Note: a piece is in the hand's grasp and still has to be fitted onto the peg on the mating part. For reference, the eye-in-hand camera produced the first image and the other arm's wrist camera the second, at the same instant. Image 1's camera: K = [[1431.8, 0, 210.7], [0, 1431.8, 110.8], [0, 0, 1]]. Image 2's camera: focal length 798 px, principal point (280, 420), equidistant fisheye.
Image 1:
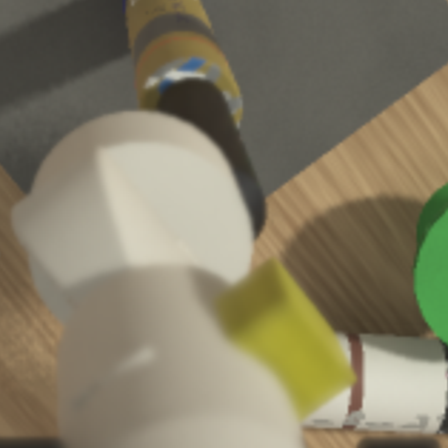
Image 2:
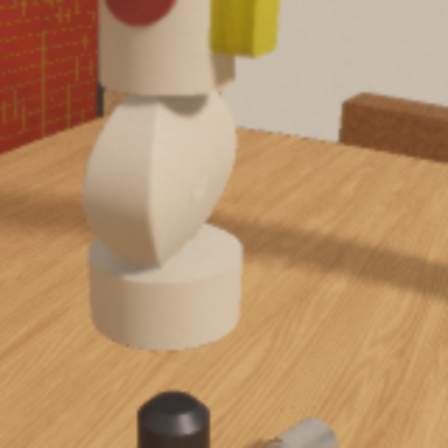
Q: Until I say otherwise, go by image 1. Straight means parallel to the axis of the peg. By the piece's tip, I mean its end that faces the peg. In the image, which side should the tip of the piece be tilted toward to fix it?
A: Right

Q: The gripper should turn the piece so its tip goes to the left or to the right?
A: So the tip goes to the right.

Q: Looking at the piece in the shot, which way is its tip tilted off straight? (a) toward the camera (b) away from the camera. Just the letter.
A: a

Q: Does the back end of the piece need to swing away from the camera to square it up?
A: No

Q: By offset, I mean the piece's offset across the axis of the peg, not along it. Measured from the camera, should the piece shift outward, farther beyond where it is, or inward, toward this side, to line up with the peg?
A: Outward

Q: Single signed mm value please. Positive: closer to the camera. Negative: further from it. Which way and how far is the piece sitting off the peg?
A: 6

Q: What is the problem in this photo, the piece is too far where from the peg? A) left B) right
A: A

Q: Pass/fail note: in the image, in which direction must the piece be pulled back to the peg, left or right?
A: Right

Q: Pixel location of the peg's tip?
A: (222, 218)

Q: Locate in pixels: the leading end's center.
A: (134, 210)

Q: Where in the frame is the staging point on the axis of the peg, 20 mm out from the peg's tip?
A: (240, 281)

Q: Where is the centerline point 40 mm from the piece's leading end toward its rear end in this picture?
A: (168, 389)

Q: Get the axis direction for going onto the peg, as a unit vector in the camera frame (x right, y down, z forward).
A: [-0.08, -0.24, 0.97]

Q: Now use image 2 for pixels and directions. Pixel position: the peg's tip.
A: (174, 402)

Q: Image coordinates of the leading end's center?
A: (165, 313)

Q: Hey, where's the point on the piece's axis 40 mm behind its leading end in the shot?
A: (168, 44)

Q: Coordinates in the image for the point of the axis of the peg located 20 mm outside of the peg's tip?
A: (177, 273)

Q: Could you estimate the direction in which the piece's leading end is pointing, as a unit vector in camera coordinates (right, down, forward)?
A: [-0.07, 0.80, 0.59]

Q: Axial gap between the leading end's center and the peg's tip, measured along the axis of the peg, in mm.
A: 9 mm

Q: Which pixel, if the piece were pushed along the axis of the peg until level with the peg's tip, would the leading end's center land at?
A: (164, 365)

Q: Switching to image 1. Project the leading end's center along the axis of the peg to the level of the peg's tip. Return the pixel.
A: (131, 186)

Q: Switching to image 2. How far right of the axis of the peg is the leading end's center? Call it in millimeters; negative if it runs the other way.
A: -2

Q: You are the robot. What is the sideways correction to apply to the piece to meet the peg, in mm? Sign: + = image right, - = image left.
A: +2 mm
